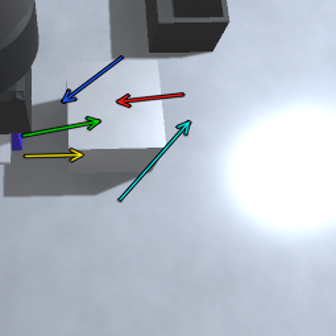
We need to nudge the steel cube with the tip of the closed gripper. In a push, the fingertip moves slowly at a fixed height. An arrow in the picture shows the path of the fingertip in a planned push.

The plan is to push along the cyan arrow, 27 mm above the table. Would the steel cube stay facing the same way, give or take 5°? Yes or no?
No
